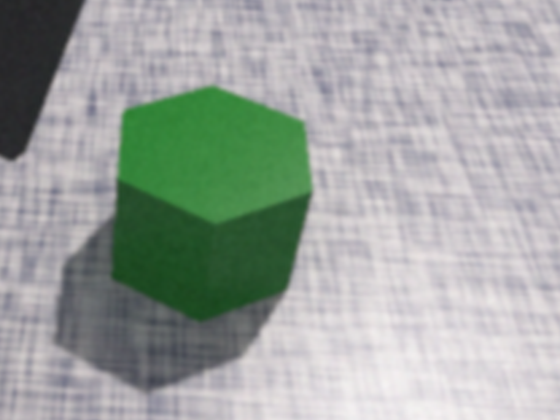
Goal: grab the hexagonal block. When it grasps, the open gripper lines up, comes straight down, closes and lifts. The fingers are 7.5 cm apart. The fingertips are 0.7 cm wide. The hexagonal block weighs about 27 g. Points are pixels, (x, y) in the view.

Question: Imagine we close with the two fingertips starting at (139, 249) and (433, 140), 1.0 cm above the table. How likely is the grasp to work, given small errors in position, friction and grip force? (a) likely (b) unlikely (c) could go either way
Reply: b
